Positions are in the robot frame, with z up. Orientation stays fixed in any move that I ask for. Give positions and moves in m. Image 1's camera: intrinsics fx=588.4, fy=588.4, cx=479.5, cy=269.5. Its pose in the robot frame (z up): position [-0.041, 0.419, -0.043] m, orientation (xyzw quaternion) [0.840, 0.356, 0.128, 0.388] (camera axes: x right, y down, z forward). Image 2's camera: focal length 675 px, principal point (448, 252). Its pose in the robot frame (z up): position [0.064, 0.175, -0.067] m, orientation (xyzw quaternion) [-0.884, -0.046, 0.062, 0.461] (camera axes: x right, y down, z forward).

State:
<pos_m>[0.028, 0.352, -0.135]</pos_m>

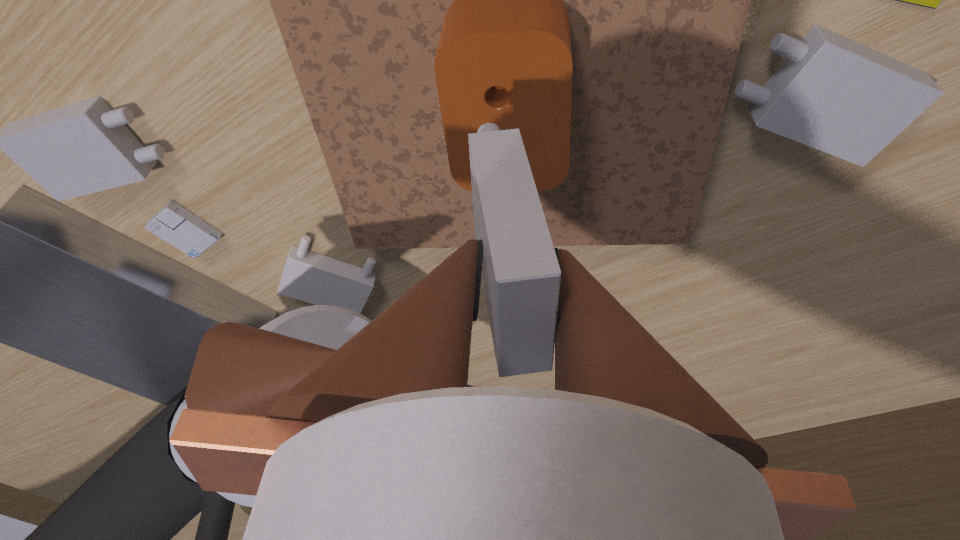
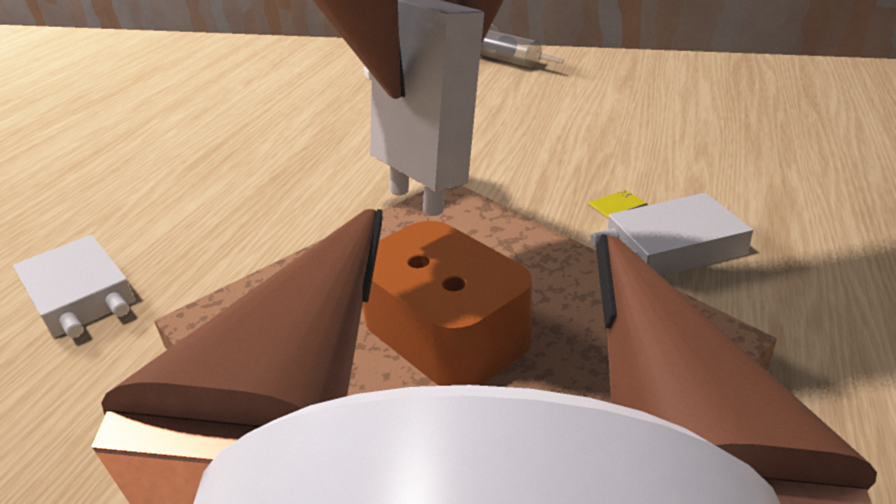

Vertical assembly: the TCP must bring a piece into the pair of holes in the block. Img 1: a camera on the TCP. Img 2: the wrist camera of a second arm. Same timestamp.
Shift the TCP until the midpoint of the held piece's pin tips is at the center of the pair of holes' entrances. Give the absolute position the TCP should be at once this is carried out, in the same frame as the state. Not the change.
[0.033, 0.349, -0.159]
